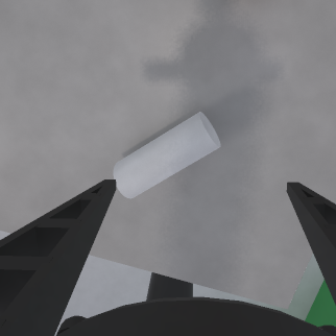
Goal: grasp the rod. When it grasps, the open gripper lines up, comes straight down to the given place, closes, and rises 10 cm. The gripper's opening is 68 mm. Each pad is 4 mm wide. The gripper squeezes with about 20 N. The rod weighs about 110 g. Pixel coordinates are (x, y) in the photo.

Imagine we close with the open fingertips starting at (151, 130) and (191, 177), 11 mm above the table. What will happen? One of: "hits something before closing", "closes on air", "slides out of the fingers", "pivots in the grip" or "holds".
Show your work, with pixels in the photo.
Way in: clear.
The fingers overlap it by 28 mm from their tips.
Width at the pads: 39 mm
Once gripped, the pads press on it head-on.
Weight: about 110 g
Center of mass: (167, 154), 0 mm horizontally from the middle of where it's gripped
The pads can hold that.
Answer: holds
